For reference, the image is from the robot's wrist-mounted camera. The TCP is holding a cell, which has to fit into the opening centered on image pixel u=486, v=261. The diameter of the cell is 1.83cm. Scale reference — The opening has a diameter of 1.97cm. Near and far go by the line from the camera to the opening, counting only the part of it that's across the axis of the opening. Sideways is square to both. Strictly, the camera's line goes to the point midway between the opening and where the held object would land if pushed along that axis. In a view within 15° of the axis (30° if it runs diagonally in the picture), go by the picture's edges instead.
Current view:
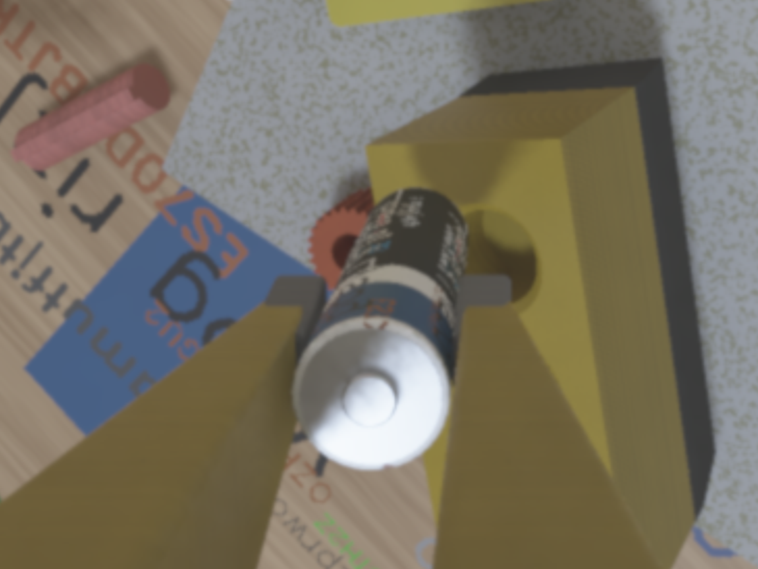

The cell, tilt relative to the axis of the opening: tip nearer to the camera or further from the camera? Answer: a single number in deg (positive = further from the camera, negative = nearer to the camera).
25
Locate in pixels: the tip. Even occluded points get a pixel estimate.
x=416, y=237
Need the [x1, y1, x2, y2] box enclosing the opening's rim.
[442, 213, 532, 309]
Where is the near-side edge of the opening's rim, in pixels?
x=520, y=236
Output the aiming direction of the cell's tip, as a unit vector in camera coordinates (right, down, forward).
[0.00, -0.13, 0.99]
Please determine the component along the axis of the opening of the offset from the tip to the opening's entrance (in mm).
19.4
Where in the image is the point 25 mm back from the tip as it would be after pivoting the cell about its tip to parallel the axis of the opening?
x=333, y=295
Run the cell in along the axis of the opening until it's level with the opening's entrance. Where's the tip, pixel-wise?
x=468, y=200
